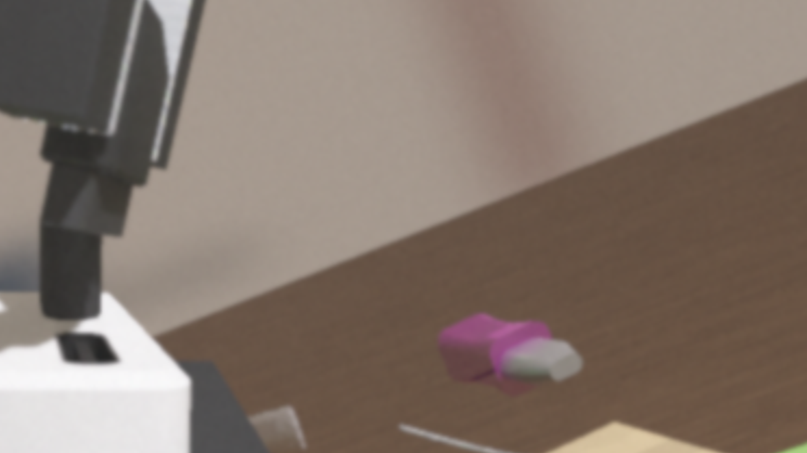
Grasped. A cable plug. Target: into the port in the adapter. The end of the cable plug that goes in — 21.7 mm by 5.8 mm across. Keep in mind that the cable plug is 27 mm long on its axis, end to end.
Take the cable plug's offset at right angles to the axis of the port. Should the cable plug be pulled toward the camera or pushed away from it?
pushed

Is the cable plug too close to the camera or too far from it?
Too close

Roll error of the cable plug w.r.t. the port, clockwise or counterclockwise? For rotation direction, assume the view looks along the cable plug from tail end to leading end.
Clockwise

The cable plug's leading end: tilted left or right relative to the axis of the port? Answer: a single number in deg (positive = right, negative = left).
-12

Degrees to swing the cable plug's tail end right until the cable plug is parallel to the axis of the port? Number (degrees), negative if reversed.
-12

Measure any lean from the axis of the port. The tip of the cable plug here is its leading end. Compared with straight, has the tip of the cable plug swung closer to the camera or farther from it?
closer

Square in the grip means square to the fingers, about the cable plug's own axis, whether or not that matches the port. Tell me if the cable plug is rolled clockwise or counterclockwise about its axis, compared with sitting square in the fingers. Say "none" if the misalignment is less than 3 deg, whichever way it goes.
none
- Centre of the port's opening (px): (85, 347)
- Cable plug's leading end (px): (83, 231)
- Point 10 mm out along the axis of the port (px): (86, 268)
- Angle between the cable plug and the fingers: 0 deg
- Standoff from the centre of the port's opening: 14.7 mm
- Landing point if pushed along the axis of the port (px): (82, 350)
